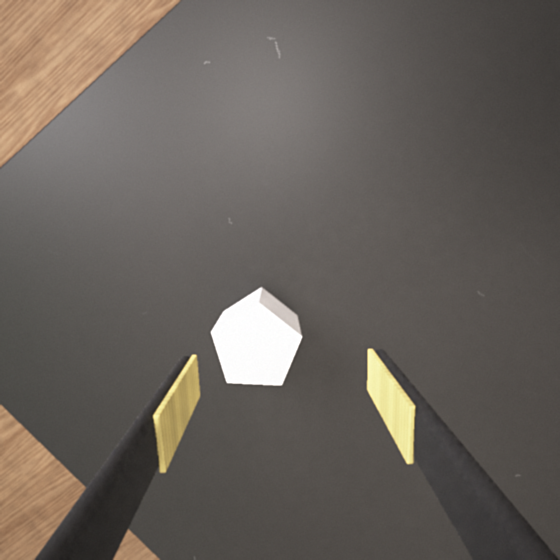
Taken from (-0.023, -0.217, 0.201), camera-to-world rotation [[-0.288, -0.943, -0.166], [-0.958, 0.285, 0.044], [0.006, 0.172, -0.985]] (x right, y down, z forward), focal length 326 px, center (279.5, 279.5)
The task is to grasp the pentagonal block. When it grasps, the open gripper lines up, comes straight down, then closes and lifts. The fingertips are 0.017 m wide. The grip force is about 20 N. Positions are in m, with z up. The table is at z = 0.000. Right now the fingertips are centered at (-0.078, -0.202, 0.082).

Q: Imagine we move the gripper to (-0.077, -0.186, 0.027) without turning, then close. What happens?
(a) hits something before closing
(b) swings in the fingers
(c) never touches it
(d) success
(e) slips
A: d
